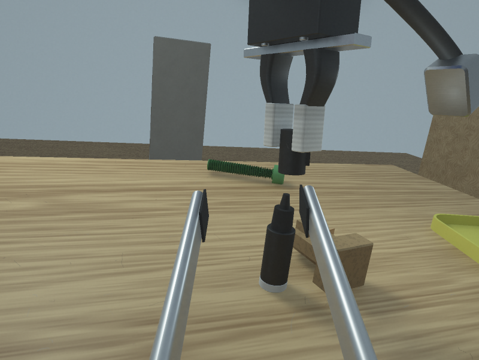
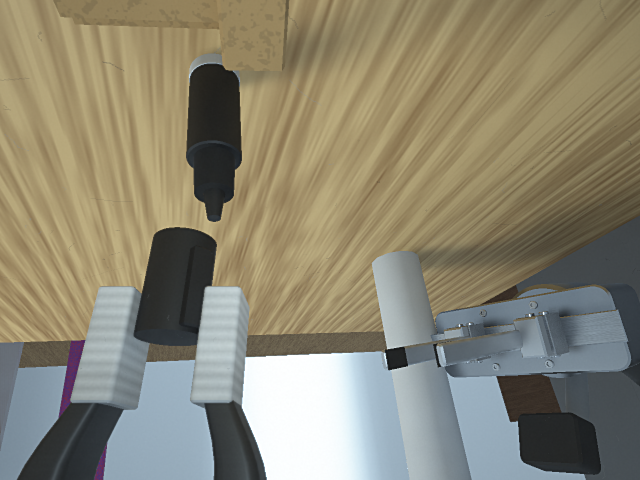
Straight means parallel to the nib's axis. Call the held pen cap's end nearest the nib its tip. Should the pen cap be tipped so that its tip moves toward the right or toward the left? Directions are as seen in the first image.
Its tip should move toward the left.
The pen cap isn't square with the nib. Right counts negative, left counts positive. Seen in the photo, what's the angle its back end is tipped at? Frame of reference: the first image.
5°
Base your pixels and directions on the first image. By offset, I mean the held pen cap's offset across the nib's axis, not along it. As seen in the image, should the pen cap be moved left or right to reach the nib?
Left
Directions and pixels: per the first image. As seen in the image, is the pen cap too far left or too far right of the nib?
Too far right
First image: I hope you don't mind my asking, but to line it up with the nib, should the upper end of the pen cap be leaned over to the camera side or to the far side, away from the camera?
Camera side
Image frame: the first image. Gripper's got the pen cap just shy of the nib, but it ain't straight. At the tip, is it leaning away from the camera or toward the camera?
Toward
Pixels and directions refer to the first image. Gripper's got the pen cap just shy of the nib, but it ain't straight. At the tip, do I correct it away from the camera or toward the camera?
Away
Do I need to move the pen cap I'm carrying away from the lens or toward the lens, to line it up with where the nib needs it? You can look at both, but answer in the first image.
I need to move it toward the lens.
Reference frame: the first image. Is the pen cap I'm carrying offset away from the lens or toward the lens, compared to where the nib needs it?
It's offset away from the lens.
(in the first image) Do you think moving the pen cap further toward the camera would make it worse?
No
